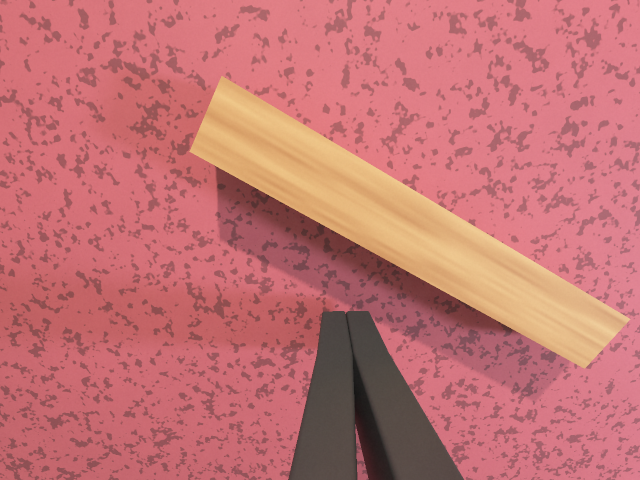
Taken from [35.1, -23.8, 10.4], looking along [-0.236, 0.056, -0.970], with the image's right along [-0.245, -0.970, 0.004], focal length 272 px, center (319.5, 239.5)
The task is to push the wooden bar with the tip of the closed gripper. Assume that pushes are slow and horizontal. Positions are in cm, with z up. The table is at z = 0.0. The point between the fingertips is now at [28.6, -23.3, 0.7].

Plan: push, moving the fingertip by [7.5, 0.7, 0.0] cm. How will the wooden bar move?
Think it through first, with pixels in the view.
The push goes from [345, 336] to [277, 151].
In the view, it goes mostly up.
The center of mass is at [416, 234].
The push's line passes left of the center of mass.
Pushing up, left of the center of mass, turns it clockwise.
Answer: It slides, and turns clockwise by about 15° (seen from above).
